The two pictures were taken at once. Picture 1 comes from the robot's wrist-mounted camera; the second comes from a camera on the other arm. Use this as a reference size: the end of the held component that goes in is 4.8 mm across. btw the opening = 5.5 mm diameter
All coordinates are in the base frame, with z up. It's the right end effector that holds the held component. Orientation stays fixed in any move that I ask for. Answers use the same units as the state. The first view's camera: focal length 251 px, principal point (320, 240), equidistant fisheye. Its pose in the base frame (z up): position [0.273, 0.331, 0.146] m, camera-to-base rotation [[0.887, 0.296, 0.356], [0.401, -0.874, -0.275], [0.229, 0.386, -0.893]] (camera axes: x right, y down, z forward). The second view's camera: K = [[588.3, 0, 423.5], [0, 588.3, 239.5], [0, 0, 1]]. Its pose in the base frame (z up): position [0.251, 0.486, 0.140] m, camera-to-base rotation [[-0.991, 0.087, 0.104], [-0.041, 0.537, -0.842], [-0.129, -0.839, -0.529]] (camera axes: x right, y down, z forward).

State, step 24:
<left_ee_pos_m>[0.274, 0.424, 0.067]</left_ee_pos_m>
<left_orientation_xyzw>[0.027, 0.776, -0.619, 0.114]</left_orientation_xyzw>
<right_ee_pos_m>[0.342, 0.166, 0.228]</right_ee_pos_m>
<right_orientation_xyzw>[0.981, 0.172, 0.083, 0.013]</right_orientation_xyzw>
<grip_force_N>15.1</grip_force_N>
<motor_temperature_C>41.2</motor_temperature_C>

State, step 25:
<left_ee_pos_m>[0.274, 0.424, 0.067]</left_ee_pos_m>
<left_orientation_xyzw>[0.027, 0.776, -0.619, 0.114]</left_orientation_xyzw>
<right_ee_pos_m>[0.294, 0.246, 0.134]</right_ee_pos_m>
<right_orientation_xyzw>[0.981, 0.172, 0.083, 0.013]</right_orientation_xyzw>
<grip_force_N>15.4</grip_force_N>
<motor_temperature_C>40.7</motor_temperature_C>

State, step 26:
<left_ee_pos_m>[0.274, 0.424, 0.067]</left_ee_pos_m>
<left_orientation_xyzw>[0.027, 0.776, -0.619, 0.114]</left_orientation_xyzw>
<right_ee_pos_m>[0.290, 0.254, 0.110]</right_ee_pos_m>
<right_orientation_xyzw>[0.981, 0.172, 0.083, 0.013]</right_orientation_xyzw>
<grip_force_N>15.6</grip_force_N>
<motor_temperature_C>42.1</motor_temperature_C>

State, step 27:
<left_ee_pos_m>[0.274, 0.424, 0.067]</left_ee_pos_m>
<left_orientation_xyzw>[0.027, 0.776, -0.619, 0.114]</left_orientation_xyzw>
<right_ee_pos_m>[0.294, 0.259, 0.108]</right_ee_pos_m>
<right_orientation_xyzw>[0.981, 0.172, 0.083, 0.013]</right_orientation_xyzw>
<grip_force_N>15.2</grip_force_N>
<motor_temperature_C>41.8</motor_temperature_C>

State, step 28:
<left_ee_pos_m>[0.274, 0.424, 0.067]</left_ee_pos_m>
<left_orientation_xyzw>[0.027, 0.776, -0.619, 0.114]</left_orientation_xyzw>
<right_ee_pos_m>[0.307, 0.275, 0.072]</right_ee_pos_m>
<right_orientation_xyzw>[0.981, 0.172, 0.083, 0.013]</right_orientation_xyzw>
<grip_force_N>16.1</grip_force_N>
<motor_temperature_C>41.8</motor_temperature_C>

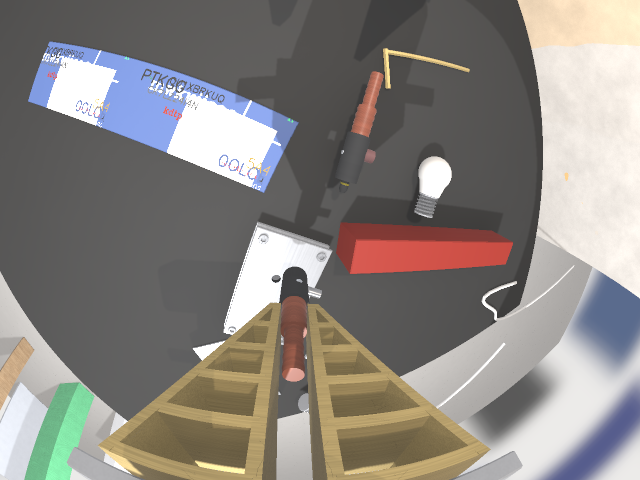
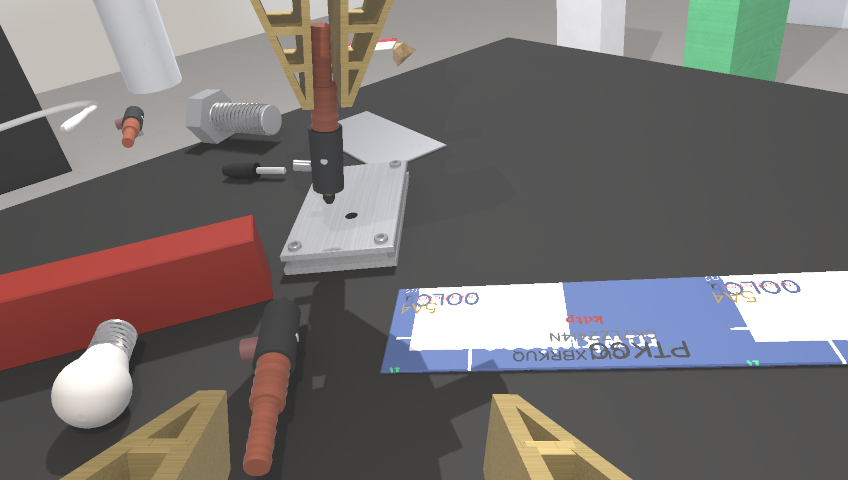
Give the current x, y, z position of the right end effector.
[0.307, 0.275, 0.072]
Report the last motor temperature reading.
41.8 C
